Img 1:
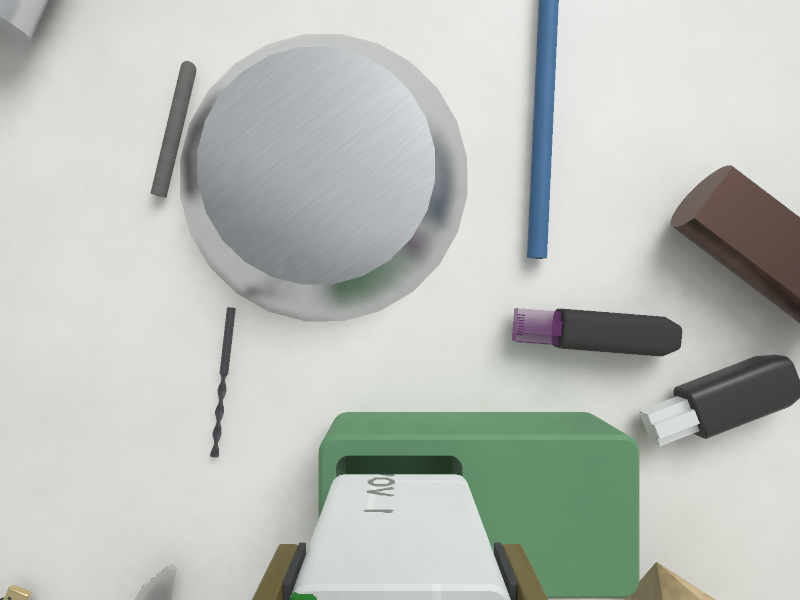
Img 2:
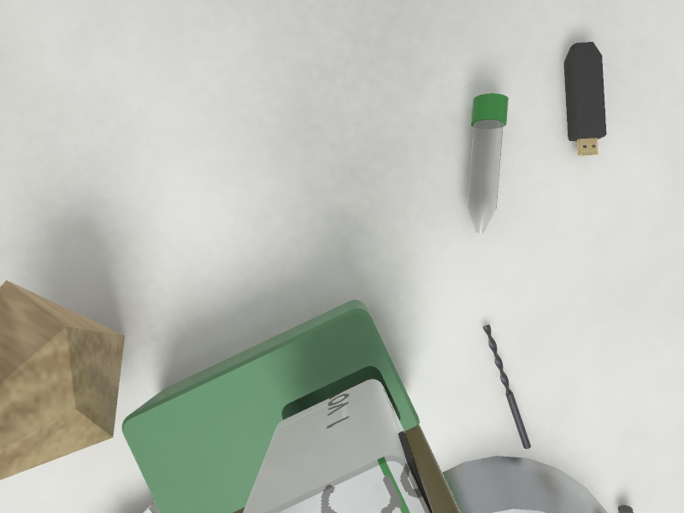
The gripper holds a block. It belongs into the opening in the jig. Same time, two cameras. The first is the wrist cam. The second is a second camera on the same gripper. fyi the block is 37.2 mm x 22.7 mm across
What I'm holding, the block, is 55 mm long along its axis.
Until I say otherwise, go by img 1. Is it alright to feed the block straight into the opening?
Yes. It's lined up and straight, so slide it straight in.
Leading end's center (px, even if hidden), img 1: (399,515)
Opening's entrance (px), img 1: (399,494)
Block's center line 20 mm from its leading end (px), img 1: (399,551)
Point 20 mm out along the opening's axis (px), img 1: (399,523)
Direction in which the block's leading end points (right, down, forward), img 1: [0.00, 0.00, 1.00]
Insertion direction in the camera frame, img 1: [0.00, 0.00, 1.00]
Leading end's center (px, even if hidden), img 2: (340,431)
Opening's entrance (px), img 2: (341,415)
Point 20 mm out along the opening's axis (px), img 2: (340,439)
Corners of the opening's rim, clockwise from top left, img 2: (277,408), (375,362), (404,422), (306,469)
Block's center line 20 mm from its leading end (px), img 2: (339,460)
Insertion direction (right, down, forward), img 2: [0.00, 0.00, 1.00]
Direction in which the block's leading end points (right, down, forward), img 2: [0.00, 0.00, 1.00]
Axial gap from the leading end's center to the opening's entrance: 14 mm
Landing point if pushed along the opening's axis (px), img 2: (340,415)
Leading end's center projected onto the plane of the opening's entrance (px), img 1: (399,495)
